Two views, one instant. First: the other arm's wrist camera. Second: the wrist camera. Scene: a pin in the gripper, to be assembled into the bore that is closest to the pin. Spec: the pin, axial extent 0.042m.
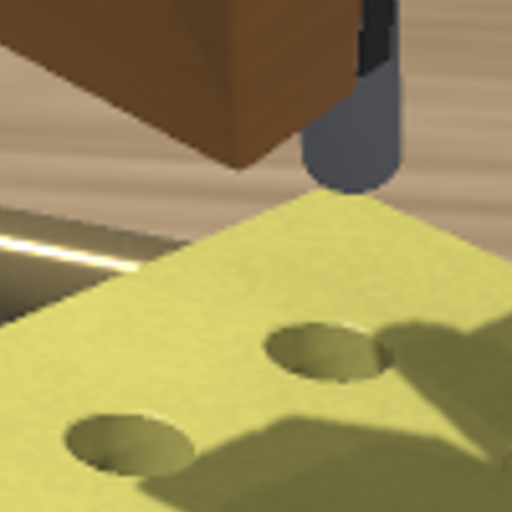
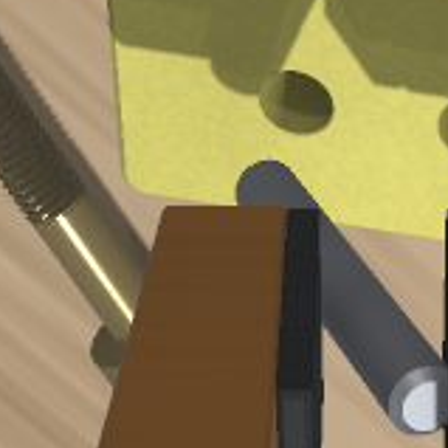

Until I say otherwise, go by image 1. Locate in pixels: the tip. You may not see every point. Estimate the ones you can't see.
[352, 157]
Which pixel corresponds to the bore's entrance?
[328, 350]
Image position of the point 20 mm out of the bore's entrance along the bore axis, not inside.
[369, 40]
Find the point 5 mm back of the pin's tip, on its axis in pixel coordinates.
[350, 113]
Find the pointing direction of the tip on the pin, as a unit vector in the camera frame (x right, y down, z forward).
[0.19, 0.49, 0.85]
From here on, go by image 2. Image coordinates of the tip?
[263, 186]
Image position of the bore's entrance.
[295, 104]
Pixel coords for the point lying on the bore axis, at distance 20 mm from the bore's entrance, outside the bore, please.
[240, 237]
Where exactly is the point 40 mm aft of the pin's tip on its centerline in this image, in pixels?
[417, 390]
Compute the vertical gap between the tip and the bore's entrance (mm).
12.6 mm
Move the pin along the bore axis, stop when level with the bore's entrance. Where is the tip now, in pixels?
[297, 104]
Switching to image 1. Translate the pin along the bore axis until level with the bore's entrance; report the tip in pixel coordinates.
[326, 351]
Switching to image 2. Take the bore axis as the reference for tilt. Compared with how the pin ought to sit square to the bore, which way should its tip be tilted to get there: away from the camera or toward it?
Toward it
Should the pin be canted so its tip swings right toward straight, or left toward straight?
Right
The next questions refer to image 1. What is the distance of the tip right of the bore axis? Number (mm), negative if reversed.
-0.1
